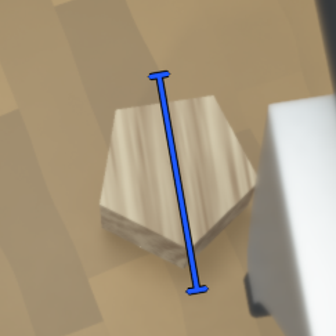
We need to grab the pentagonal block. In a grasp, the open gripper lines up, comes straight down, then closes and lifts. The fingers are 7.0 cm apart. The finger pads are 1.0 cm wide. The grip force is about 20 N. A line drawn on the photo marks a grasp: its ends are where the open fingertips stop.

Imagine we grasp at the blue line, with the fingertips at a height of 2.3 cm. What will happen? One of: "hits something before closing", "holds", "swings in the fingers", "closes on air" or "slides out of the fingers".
holds
